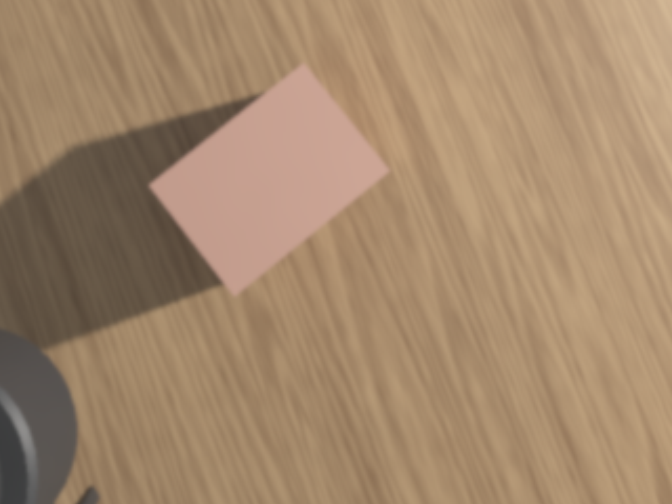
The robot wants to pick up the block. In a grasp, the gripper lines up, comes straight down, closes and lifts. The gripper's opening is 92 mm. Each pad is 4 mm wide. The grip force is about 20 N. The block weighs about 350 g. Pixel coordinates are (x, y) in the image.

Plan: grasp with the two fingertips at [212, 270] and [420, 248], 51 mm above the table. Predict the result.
It slips out as the fingers close.
